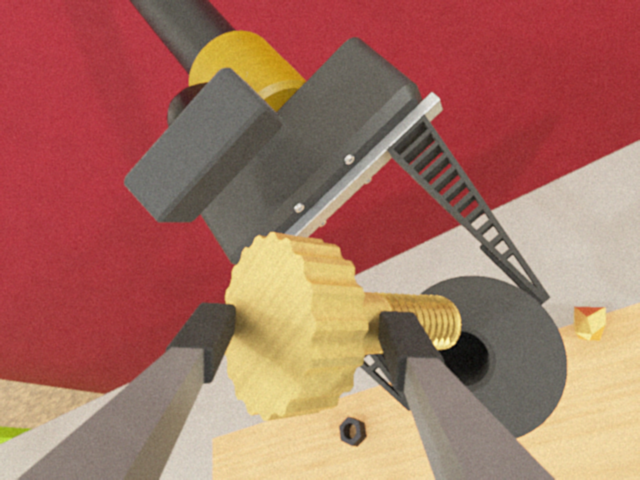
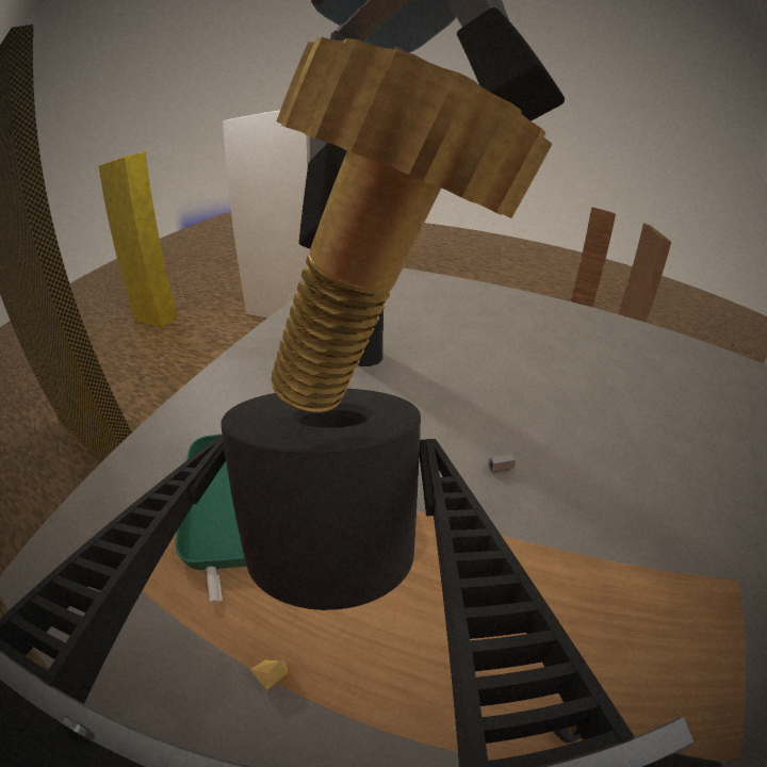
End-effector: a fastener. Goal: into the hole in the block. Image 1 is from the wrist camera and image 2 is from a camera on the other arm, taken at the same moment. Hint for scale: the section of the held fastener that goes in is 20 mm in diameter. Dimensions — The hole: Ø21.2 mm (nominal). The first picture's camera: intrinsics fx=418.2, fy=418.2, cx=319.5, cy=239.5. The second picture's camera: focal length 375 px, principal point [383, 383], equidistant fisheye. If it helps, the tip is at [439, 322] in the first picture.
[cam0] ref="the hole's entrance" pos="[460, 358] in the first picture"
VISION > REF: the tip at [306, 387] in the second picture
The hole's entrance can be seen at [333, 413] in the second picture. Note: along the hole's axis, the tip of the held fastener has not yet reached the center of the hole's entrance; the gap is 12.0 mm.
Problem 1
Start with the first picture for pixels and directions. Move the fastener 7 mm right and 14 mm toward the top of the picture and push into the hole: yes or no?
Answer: No. That move goes the wrong way. Swing the fastener's back end 33° right and 2° toward the bottom of the picture, pivoting on its tip. Move the fastener 7 mm right and 14 mm toward the bottom of the picture. Then guide it straight in.
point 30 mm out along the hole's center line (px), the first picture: [458, 372]
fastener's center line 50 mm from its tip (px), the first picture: [335, 322]
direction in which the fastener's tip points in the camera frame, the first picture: [0.80, 0.12, 0.59]
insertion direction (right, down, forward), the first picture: [0.34, 0.12, 0.93]
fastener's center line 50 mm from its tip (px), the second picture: [379, 203]
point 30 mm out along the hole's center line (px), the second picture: [331, 315]
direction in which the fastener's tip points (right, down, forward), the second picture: [-0.38, 0.73, 0.57]
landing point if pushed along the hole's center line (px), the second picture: [308, 430]
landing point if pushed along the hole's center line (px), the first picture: [441, 320]
